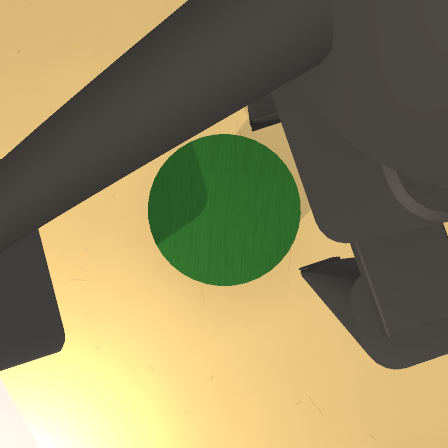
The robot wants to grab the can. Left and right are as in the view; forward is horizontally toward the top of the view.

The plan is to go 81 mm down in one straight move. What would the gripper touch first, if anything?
Nothing
